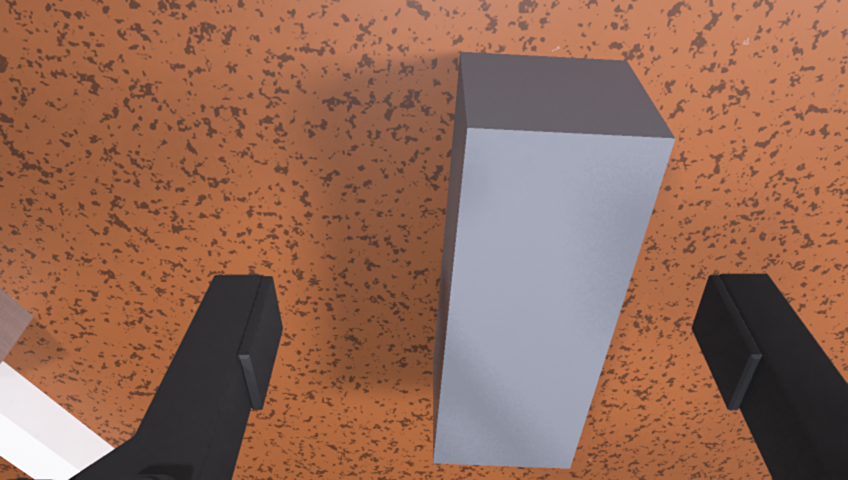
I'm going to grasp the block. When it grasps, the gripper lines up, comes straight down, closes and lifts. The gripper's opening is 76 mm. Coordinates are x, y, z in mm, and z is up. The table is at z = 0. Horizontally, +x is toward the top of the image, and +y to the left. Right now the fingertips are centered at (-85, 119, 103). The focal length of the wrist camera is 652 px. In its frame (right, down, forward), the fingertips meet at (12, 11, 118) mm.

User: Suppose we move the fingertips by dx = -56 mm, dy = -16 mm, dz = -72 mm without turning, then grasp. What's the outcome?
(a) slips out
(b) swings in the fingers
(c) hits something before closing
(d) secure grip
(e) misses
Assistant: d

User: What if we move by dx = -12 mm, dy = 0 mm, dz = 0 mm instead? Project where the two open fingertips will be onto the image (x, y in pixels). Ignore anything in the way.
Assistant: (287, 347) and (683, 347)
